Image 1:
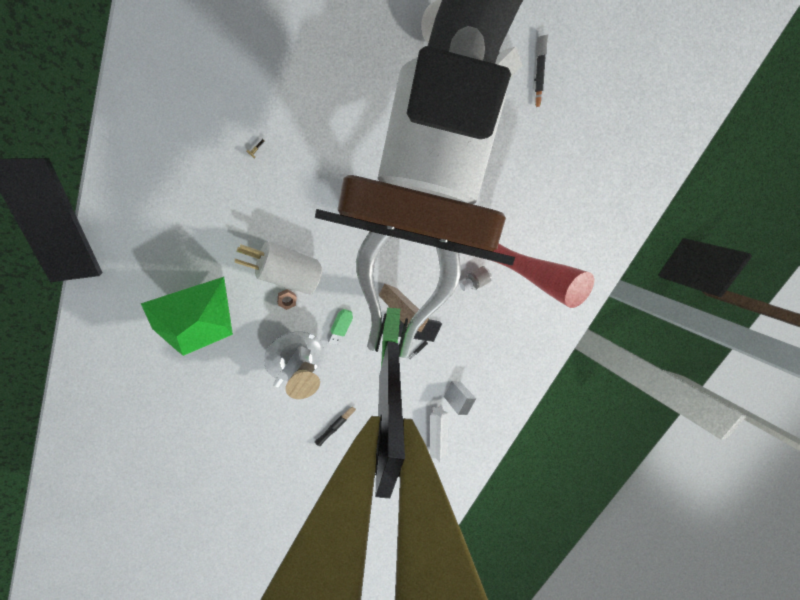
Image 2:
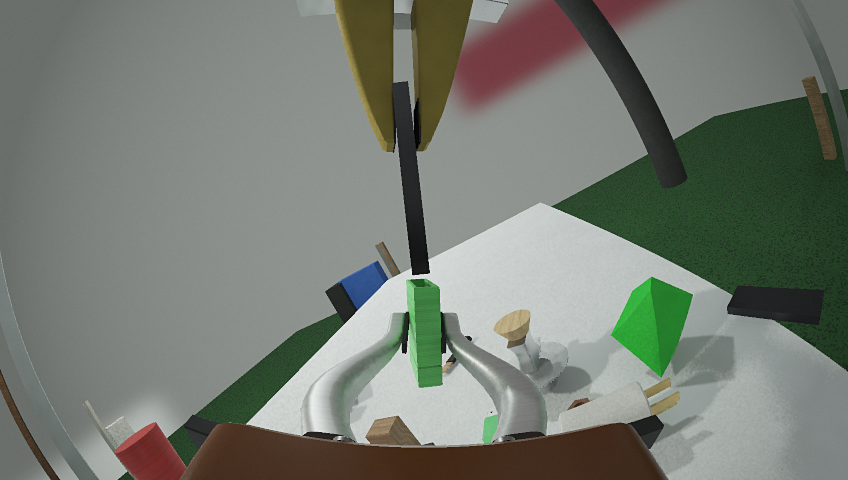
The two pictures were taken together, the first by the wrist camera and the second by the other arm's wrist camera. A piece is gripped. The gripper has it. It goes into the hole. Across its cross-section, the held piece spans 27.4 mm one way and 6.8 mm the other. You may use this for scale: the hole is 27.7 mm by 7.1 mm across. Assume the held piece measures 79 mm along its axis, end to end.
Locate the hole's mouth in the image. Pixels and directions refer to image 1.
(389, 358)
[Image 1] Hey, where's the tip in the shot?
(388, 359)
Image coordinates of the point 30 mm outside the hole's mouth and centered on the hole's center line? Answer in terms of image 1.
(385, 391)
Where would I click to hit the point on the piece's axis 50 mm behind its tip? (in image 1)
(389, 422)
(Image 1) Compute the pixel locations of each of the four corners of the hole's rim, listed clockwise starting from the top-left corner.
(384, 340), (395, 341), (393, 375), (382, 374)
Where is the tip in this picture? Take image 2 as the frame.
(421, 271)
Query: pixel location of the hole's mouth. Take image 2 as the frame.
(421, 282)
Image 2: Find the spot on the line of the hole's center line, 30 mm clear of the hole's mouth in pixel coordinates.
(418, 213)
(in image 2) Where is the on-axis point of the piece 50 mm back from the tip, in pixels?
(408, 155)
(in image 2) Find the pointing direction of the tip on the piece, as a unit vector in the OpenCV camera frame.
[0.11, 0.99, -0.01]
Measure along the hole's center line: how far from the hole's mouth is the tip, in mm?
5.3 mm
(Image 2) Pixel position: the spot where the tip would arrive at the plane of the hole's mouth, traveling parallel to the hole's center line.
(422, 283)
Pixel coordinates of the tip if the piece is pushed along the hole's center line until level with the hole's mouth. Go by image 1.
(389, 354)
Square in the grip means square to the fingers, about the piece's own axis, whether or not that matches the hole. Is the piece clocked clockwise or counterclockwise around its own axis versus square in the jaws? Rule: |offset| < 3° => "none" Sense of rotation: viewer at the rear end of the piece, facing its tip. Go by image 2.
clockwise
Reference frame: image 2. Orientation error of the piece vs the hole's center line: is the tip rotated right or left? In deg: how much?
right, 4.1°
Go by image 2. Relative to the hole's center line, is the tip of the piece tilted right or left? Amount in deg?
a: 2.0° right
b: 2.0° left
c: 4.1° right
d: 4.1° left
c
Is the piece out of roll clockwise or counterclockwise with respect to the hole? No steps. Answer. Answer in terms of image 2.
clockwise
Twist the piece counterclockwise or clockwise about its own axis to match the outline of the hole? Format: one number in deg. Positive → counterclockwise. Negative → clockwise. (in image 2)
9.4
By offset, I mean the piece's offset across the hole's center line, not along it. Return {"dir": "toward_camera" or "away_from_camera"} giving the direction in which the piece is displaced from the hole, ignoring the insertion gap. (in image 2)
{"dir": "toward_camera"}
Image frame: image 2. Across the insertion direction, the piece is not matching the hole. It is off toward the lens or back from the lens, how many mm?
Toward the lens, 3.5 mm.
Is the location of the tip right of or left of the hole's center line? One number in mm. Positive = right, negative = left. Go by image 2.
0.5
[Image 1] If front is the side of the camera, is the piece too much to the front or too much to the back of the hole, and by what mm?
Too much to the front, 3.5 mm.
